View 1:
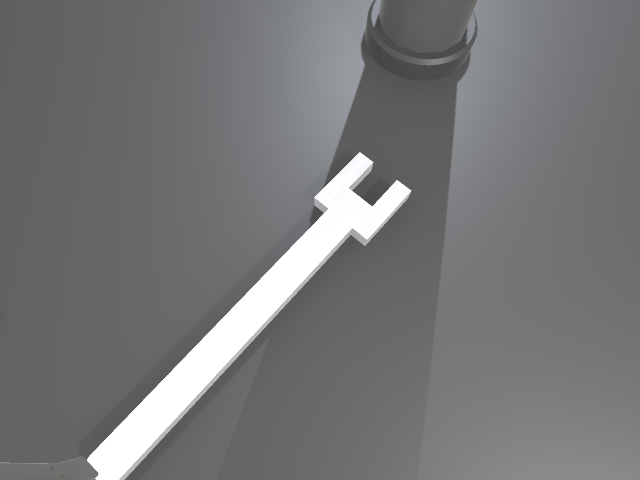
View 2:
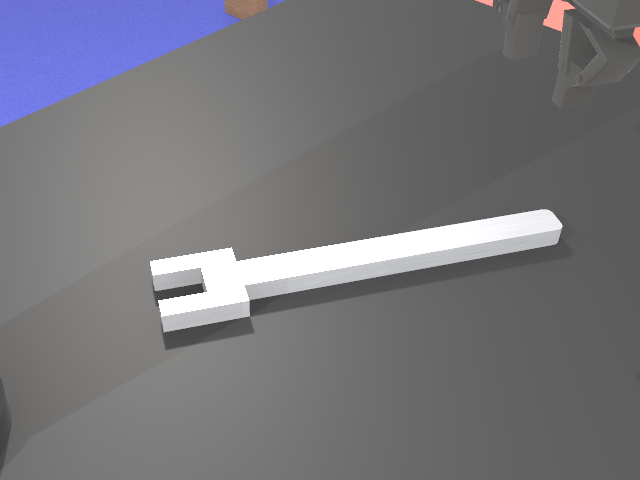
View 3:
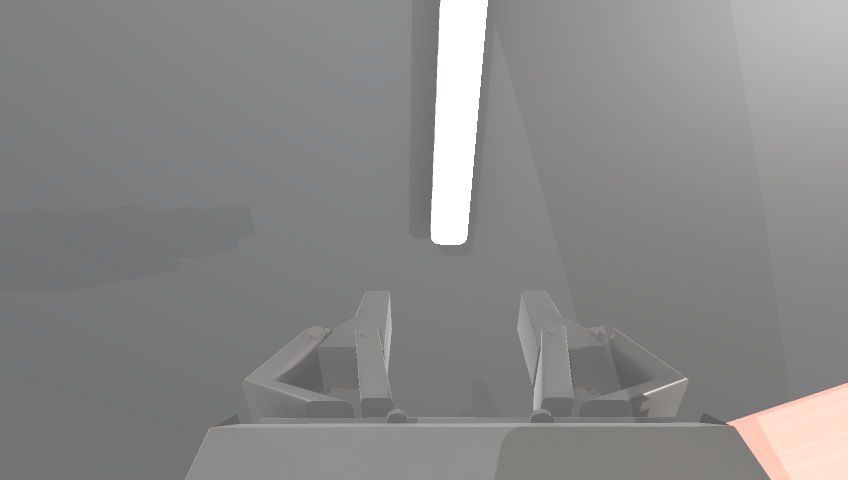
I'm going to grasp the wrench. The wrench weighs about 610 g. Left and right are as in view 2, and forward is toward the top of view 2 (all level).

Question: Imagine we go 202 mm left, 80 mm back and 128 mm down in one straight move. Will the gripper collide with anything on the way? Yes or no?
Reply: Yes
